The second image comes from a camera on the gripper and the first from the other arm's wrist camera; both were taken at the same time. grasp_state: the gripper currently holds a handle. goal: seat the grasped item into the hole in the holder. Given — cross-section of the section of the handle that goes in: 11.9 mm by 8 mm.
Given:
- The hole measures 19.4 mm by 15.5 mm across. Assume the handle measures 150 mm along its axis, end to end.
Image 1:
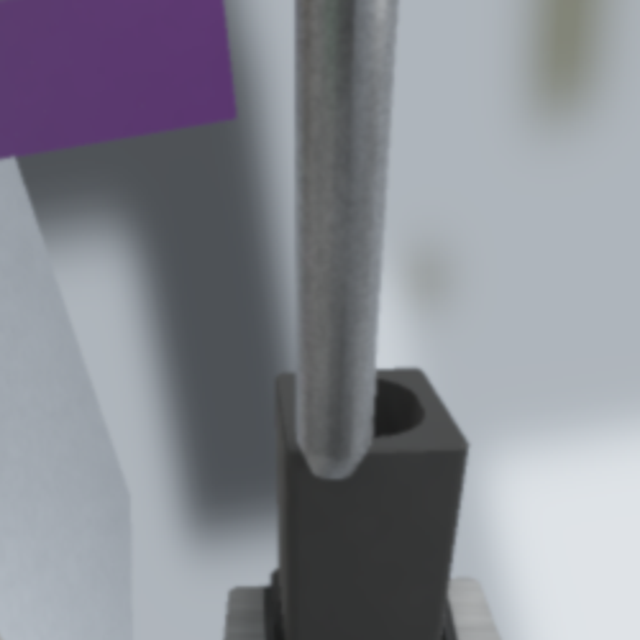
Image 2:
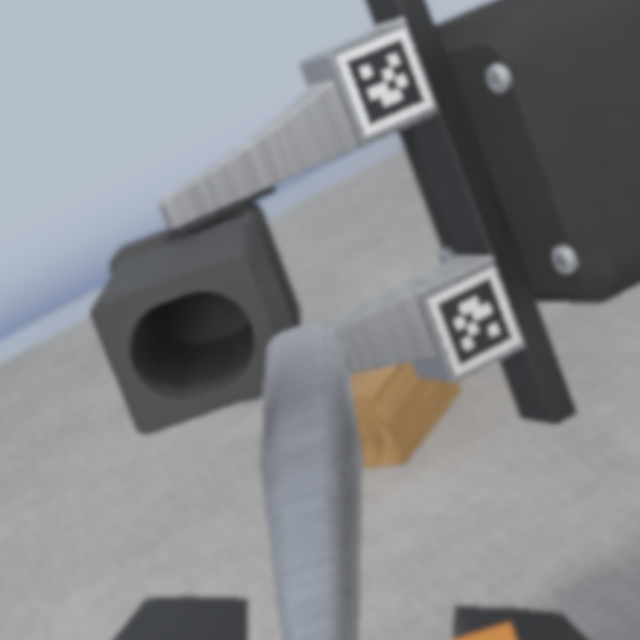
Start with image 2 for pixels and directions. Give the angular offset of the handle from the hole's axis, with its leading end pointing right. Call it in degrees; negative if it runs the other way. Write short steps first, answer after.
Leading end at x=304, y=346
50 mm back along its center line: x=310, y=449
If it were straight, that would be at x=310, y=449
The difference has a component of 0.0 px right
At about 8.64 px/mm, that's 0.0 / 8.64 = 0.0 mm
Its tail end leans asin(0.0 / 50) = 0° that way
Answer: 0
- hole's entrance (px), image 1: x=361, y=404
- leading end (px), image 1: x=331, y=463
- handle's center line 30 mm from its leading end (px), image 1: x=339, y=176
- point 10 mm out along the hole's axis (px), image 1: x=365, y=331
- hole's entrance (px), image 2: x=191, y=345
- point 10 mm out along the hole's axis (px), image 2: x=187, y=361
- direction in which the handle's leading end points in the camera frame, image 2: [0.09, -0.14, 0.99]
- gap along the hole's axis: 0.1 mm
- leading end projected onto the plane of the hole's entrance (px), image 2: x=304, y=346
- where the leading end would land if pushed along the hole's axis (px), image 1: x=331, y=464
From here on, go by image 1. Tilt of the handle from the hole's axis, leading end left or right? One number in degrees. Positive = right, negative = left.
0
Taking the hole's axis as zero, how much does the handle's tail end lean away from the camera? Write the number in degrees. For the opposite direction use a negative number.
0
